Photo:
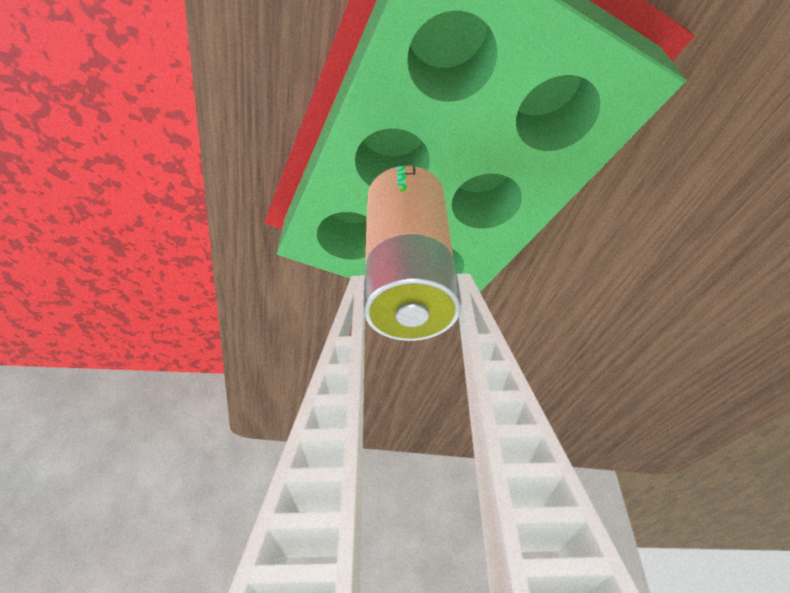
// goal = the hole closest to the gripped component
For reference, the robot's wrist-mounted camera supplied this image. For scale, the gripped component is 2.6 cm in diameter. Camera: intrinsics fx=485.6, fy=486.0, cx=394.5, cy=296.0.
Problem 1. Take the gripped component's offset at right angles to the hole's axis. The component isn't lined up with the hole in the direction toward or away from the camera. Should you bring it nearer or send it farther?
Farther
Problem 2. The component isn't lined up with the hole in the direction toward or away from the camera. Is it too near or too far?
Too near
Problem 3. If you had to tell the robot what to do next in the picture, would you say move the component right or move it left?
I'd say move it left.
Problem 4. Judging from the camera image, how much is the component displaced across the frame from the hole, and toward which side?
4.7 mm toward the right
